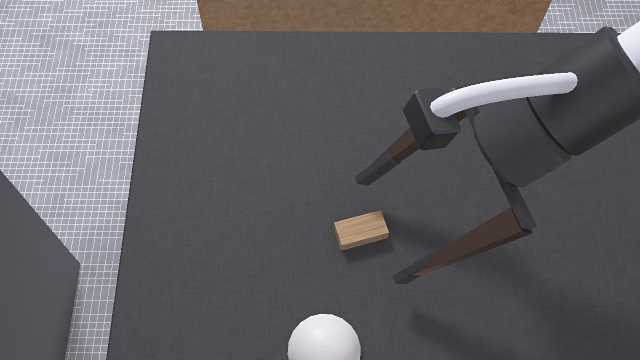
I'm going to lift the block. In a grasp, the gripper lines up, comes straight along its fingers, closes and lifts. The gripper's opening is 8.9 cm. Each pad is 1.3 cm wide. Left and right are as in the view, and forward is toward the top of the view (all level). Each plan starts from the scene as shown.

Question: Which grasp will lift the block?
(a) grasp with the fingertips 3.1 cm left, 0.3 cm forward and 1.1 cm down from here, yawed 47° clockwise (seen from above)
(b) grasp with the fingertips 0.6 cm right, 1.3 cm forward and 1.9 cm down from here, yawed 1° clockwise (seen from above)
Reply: (b)

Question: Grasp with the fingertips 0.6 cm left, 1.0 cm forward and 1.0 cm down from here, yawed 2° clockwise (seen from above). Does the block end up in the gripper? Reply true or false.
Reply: true

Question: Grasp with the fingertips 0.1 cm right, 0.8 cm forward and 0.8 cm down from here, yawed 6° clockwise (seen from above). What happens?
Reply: The fingers miss it, and close on air.

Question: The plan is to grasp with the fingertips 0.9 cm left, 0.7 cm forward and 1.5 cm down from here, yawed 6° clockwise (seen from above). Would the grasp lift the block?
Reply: Yes.

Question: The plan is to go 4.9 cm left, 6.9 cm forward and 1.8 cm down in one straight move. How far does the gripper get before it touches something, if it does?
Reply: About 4.9 cm

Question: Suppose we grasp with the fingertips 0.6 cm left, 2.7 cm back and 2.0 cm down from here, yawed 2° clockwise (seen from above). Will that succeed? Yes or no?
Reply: No

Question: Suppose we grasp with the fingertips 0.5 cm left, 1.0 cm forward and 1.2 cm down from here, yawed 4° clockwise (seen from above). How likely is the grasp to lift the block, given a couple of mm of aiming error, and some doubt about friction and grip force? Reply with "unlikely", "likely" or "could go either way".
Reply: likely

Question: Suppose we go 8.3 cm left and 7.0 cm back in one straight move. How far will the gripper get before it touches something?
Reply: About 6.7 cm

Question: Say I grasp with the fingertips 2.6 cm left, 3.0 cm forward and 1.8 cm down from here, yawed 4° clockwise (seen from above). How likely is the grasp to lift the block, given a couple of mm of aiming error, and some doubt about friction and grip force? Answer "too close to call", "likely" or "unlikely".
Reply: likely

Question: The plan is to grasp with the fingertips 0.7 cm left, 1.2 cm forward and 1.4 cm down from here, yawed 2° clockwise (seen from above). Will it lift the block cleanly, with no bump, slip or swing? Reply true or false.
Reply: true
